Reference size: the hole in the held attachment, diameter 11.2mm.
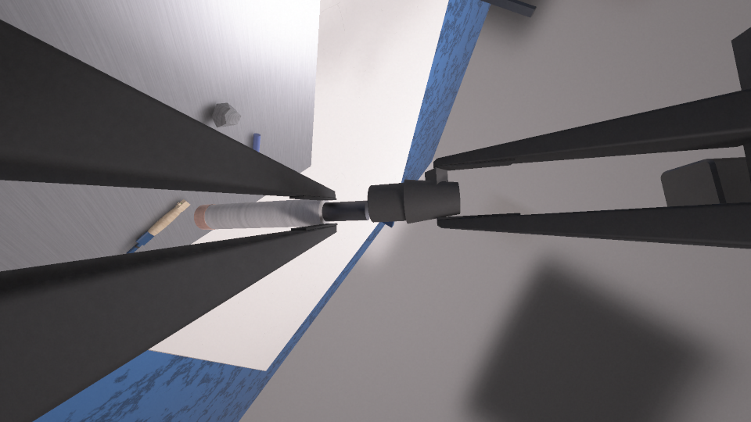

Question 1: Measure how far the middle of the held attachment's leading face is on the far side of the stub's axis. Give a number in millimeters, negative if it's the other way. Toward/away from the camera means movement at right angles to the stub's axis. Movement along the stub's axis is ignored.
-6.1
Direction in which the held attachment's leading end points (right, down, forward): [-0.98, 0.06, 0.21]
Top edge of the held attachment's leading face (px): (370, 185)
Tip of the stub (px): (367, 210)
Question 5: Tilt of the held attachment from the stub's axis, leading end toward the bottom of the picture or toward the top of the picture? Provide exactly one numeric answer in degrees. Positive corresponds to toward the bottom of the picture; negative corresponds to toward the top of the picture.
1
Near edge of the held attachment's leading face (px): (367, 203)
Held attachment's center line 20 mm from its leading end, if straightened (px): (412, 202)
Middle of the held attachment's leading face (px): (371, 203)
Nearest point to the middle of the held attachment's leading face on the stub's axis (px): (375, 209)
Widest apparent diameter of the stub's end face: 20 px
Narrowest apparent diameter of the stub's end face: 6 px
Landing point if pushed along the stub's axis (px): (364, 204)
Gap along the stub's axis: 4.1 mm
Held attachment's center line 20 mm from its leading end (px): (412, 201)
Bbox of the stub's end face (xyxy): [364, 200, 370, 220]
